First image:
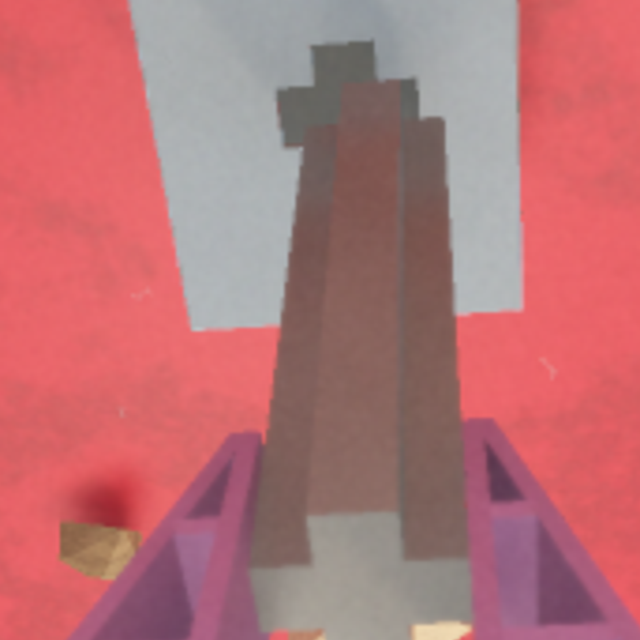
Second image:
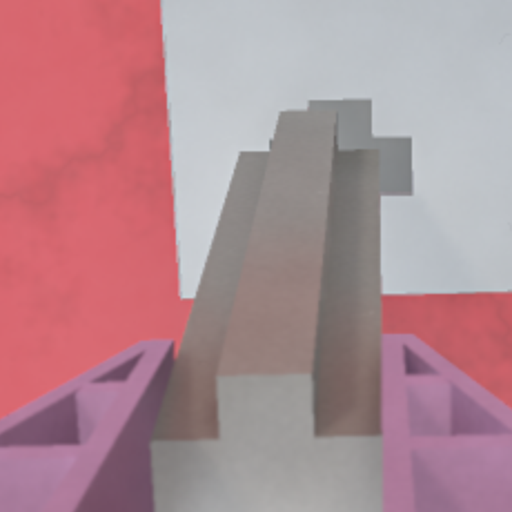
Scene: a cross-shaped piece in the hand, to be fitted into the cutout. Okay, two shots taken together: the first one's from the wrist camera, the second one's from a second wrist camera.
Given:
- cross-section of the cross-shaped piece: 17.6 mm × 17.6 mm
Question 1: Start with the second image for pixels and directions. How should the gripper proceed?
Swing the cross-shaped piece's rear end 3° away from the camera, pivoting on its tip. Shift the cross-shaped piece 3.9 mm right and 1.1 mm away from the camera. Then guide it straight in.
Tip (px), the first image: (376, 147)
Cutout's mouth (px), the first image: (348, 113)
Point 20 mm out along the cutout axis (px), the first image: (342, 177)
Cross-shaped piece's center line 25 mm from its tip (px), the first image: (373, 245)
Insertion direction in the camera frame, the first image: [0.03, -0.61, 0.79]
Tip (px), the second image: (310, 177)
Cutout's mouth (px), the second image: (341, 167)
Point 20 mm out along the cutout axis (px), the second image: (338, 221)
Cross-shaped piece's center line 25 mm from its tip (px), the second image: (301, 241)
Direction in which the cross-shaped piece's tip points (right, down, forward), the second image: [-0.04, -0.29, 0.96]
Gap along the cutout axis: 8.2 mm
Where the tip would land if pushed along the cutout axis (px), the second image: (312, 157)
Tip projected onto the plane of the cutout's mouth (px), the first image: (377, 123)
